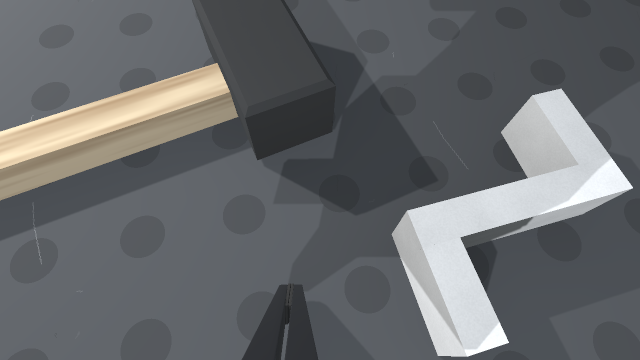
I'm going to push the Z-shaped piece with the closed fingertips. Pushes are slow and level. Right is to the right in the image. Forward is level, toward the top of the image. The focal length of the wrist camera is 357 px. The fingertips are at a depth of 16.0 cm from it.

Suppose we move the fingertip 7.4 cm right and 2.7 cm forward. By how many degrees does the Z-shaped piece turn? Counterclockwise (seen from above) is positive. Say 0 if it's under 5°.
0

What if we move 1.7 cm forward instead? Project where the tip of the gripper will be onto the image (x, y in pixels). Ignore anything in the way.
(292, 254)

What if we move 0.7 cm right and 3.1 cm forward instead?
(307, 226)
